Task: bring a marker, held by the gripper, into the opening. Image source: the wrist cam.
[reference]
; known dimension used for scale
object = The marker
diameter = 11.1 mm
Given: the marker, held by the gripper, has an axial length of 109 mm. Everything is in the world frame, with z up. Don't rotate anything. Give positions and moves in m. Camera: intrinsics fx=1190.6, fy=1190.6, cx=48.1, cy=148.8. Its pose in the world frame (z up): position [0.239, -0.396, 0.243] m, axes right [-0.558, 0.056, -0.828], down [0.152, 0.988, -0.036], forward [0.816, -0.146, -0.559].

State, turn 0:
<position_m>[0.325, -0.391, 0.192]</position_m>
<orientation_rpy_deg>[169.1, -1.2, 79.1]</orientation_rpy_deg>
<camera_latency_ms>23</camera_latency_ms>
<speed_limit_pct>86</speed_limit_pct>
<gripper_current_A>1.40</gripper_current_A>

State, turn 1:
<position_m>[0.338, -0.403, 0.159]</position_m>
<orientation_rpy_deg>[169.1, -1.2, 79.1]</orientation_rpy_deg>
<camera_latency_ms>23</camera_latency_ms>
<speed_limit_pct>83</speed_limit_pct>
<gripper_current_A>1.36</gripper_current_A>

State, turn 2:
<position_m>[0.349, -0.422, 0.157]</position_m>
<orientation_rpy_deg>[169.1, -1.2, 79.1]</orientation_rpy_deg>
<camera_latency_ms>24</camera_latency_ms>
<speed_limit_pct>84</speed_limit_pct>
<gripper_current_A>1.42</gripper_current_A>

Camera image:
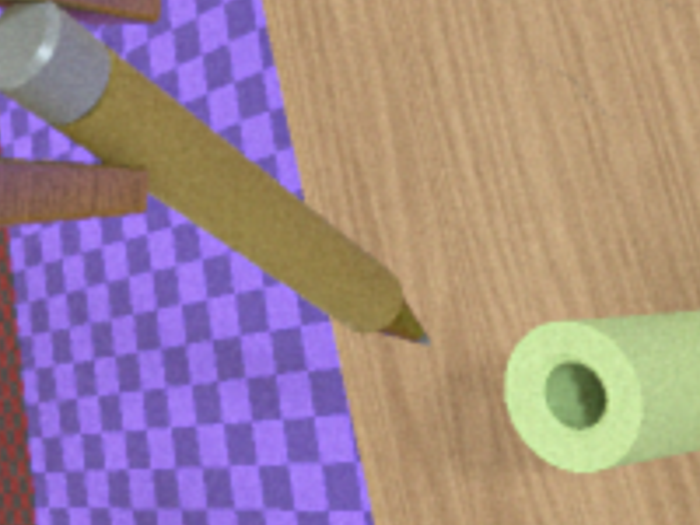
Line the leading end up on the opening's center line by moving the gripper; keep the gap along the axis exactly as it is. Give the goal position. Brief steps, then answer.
Now at [0.349, -0.422, 0.157]
Move by [-0.009, 0.011, 0.000]
x: 0.349 - 0.009 = 0.340
y: -0.422 + 0.011 = -0.411
z: 0.157 + 0.000 = 0.157
Final answer: [0.340, -0.411, 0.157]
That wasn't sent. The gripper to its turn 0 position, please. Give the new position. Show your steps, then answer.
Now at [0.349, -0.422, 0.157]
Move by [-0.024, 0.031, 0.035]
x: 0.349 - 0.024 = 0.325
y: -0.422 + 0.031 = -0.391
z: 0.157 + 0.035 = 0.192
Final answer: [0.325, -0.391, 0.192]
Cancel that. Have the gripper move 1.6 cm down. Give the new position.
[0.349, -0.422, 0.141]
